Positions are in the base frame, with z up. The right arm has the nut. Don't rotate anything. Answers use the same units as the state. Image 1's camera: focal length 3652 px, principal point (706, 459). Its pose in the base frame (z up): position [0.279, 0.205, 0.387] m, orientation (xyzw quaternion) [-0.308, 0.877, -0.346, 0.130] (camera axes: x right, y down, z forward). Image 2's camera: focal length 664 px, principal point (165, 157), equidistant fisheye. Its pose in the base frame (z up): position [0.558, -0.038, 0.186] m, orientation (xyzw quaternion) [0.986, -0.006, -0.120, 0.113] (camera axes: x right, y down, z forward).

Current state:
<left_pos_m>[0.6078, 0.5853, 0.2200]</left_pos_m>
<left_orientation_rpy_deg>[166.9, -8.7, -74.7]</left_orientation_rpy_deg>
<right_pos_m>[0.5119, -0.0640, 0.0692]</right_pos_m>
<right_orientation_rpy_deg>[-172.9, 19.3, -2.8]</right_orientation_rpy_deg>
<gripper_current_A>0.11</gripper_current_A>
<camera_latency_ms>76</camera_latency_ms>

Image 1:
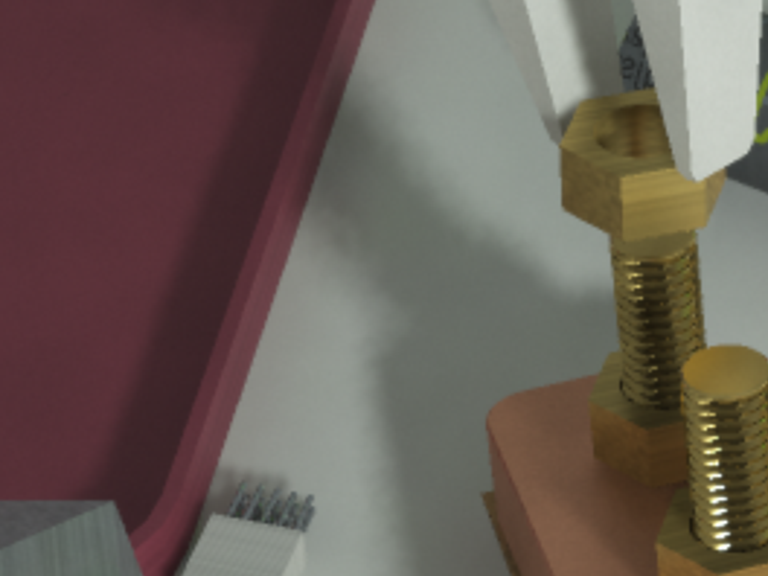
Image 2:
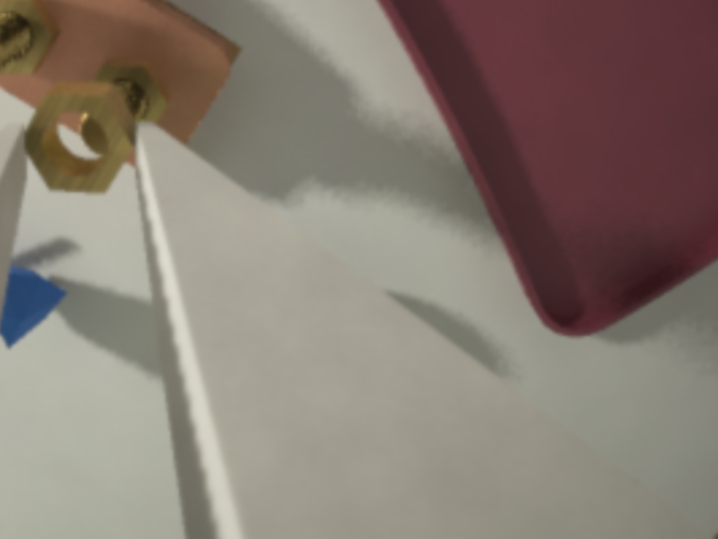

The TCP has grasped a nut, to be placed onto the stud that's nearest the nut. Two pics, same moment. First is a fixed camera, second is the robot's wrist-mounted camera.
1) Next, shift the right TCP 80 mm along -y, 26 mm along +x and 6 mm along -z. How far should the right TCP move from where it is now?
[0.0260, -0.0800, -0.0060]
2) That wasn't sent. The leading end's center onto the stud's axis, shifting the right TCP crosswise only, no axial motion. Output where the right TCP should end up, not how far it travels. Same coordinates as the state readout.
[0.5138, -0.0671, 0.0686]
